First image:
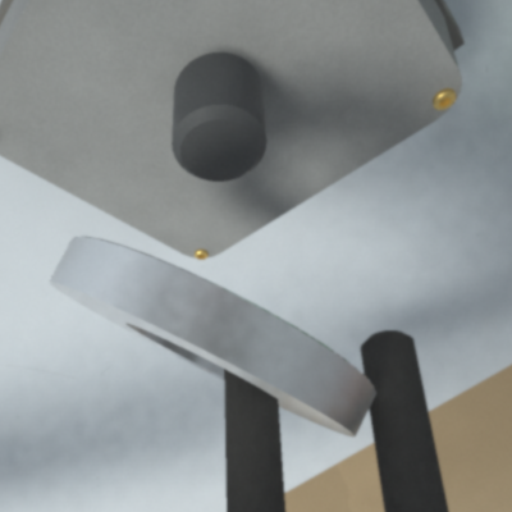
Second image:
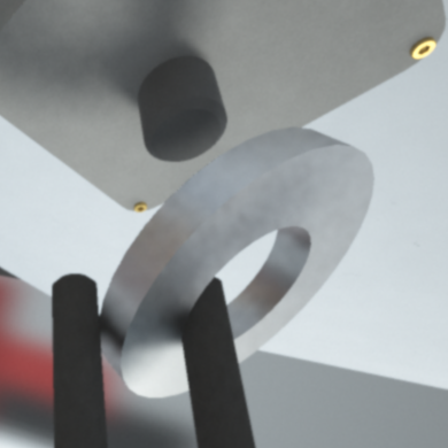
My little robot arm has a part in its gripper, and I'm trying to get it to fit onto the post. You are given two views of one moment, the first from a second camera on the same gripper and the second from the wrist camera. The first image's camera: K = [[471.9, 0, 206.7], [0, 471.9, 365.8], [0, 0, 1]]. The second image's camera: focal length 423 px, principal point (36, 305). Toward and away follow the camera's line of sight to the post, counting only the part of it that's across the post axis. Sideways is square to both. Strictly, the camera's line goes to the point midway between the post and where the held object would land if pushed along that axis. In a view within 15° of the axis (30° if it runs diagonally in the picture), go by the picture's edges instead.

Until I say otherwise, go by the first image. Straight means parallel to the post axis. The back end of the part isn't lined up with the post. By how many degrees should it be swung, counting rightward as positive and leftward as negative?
+27.4°
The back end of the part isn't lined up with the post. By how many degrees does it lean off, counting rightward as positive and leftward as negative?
-27.4°
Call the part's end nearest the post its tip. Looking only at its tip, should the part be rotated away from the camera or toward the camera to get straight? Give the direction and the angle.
Away from the camera, 18.1°
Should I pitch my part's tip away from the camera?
Yes.
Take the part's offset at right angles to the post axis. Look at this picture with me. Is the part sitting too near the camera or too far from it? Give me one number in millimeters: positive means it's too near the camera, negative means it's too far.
-1.1 mm
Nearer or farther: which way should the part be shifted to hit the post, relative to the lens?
Nearer
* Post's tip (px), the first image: (219, 153)
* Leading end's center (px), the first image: (220, 323)
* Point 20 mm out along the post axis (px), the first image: (220, 223)
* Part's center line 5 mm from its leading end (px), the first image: (209, 346)
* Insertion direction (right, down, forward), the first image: [0.00, -0.93, 0.38]
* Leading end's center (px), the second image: (217, 271)
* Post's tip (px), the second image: (185, 137)
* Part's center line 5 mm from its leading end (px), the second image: (234, 285)
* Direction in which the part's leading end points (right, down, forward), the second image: [-0.45, -0.62, 0.64]
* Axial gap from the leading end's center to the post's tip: 43.8 mm
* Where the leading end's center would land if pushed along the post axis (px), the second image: (187, 133)
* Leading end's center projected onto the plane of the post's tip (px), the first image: (218, 156)
